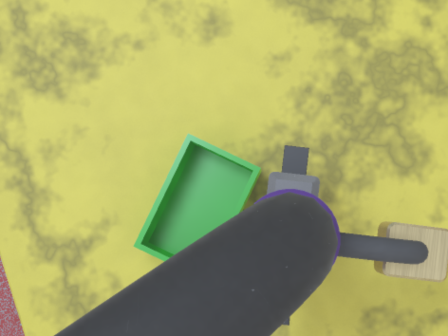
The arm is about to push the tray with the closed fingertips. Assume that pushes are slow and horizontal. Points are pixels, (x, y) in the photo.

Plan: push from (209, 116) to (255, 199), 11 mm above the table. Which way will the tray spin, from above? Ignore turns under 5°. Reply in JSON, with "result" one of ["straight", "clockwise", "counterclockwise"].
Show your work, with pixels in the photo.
In the photo, it goes mostly down.
The center of mass is at (200, 207).
The push's line passes right of the center of mass.
Pushing down, right of the center of mass, turns it clockwise.
Answer: {"result": "clockwise"}
